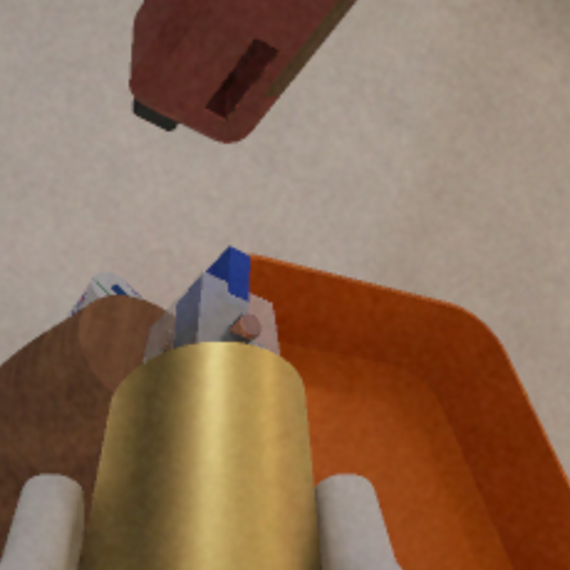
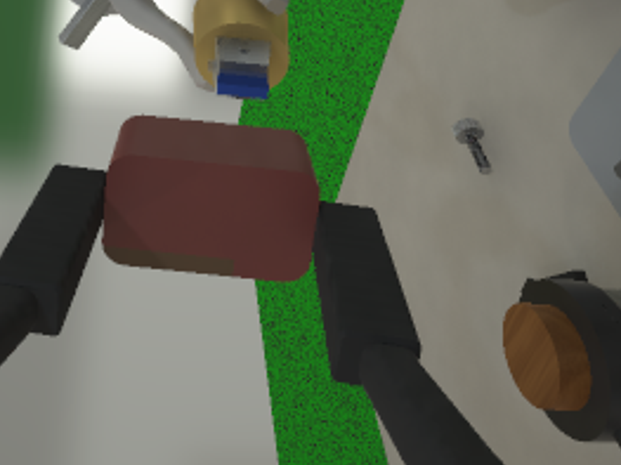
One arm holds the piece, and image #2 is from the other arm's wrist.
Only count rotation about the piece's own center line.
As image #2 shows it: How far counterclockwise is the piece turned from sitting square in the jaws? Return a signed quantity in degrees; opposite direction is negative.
32
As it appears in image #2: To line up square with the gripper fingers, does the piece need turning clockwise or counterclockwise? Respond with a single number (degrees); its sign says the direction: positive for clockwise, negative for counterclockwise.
32
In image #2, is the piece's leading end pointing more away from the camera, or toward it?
Toward
